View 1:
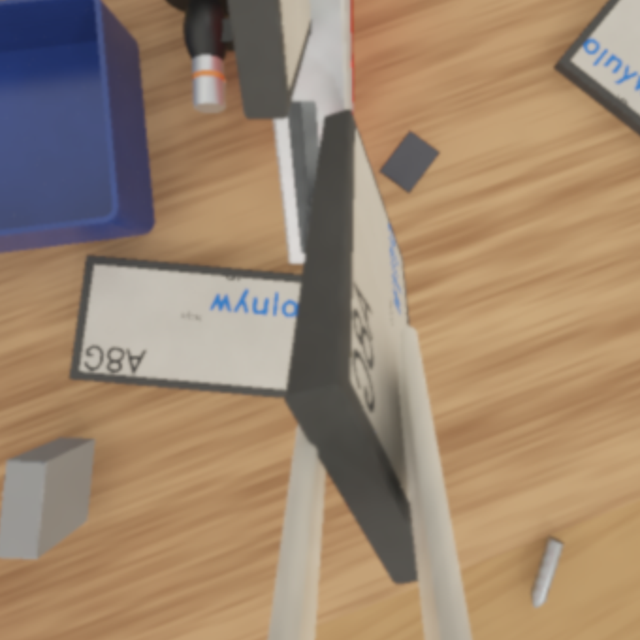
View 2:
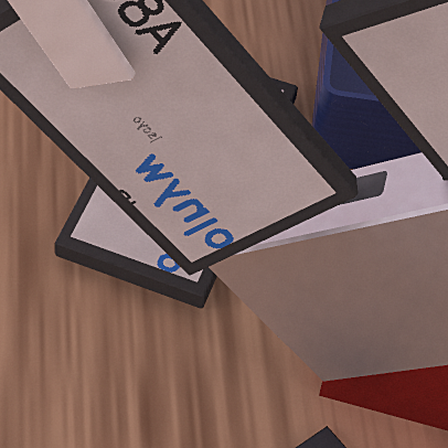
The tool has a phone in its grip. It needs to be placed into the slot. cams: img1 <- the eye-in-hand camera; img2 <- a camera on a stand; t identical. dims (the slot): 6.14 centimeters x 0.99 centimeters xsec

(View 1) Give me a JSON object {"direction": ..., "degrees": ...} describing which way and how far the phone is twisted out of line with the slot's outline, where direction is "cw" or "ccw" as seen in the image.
{"direction": "ccw", "degrees": 17}

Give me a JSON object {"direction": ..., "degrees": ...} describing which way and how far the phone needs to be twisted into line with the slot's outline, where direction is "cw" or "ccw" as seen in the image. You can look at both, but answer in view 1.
{"direction": "cw", "degrees": 17}

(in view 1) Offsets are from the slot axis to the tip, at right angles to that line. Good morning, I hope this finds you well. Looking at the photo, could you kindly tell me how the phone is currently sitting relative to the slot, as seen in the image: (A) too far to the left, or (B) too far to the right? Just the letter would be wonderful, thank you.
B

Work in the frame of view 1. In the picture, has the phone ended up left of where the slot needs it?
No

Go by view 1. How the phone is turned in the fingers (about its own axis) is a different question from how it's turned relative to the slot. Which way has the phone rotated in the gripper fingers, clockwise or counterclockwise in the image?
Counterclockwise

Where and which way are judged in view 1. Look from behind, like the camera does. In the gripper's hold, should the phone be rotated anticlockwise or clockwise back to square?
It should be rotated clockwise by 17 degrees.

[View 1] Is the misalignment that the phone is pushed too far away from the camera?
No

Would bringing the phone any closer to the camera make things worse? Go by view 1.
Yes
